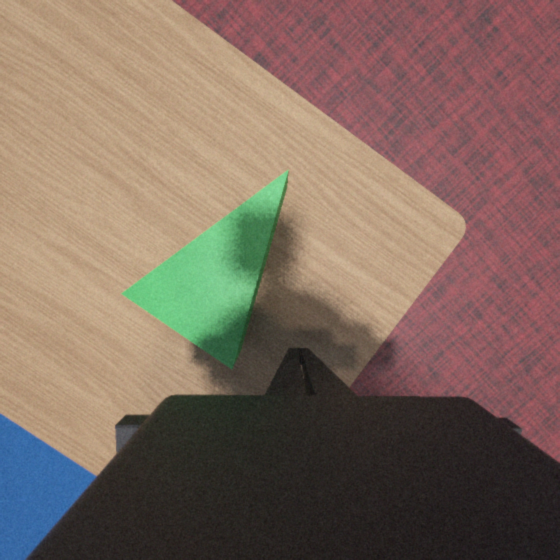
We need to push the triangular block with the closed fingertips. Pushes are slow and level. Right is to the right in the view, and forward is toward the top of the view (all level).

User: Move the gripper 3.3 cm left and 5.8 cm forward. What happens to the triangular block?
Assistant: It slides, and turns counterclockwise by about 20° (seen from above).
